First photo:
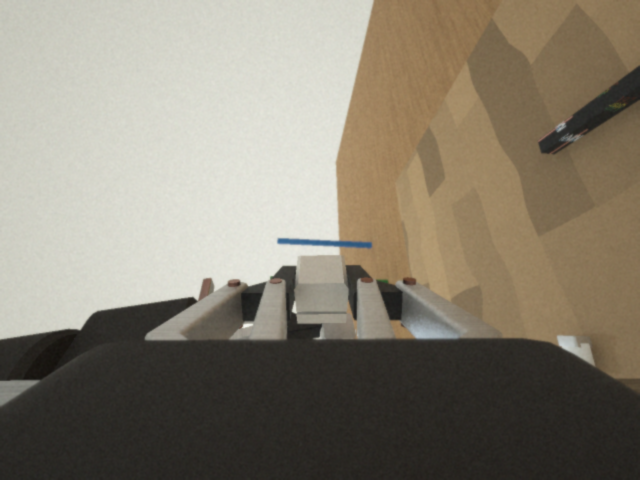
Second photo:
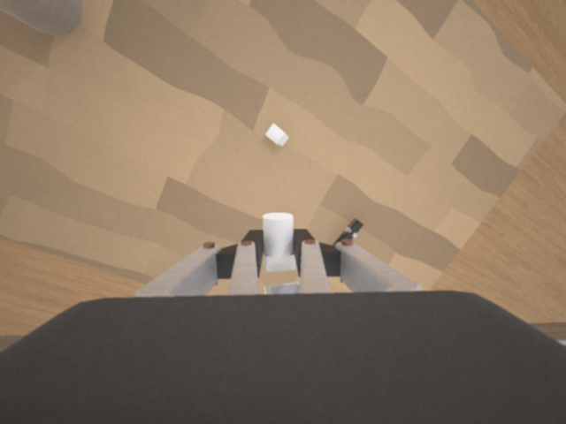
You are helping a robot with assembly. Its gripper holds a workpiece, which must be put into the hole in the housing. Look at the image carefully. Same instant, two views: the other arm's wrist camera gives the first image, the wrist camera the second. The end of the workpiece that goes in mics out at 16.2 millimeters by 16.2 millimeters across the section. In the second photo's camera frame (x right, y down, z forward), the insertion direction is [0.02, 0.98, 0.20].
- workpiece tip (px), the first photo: (338, 325)
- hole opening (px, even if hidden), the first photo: (321, 305)
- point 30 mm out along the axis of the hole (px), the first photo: (321, 340)
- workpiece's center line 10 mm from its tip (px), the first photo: (337, 337)
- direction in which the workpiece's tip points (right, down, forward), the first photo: [-0.02, -0.81, -0.58]
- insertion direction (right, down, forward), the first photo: [-0.02, -0.81, -0.58]
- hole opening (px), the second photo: (288, 293)
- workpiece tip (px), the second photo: (278, 265)
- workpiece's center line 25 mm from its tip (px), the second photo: (277, 221)
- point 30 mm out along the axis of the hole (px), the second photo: (287, 238)
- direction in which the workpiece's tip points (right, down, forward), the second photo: [0.02, 0.98, 0.20]
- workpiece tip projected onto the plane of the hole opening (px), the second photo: (279, 286)
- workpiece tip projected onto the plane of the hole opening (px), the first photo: (339, 309)
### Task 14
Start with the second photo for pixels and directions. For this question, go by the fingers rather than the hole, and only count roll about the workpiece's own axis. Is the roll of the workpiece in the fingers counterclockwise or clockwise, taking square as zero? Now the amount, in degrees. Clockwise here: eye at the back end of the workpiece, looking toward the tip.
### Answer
counterclockwise, 8°
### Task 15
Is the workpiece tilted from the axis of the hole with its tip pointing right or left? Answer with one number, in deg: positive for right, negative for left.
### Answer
0
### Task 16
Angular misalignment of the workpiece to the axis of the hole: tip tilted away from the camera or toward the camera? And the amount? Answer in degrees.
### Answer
0°
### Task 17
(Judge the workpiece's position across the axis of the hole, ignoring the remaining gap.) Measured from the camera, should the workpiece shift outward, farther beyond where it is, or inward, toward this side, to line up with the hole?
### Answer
Inward
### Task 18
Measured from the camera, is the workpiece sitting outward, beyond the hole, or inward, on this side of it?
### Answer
Outward
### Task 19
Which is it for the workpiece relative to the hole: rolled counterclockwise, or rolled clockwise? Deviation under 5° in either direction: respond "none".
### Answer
none
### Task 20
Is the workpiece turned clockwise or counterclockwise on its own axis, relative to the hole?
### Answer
clockwise
